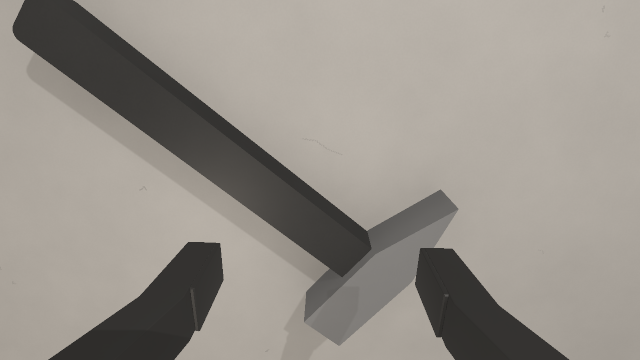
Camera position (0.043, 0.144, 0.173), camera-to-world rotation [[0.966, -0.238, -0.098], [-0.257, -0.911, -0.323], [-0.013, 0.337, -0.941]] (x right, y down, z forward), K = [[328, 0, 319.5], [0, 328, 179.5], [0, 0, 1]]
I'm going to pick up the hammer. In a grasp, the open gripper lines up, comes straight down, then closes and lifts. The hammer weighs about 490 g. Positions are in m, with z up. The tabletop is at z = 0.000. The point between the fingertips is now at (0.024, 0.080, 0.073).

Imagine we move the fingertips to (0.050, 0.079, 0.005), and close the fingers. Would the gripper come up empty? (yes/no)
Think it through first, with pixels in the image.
Open fingertips: (304, 180) and (431, 183)
Their height above the table: 0.005 m
Way in: a finger hits the hammer at (451, 212).
Answer: yes

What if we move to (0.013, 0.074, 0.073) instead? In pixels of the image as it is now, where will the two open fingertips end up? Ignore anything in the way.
(198, 281) and (388, 286)
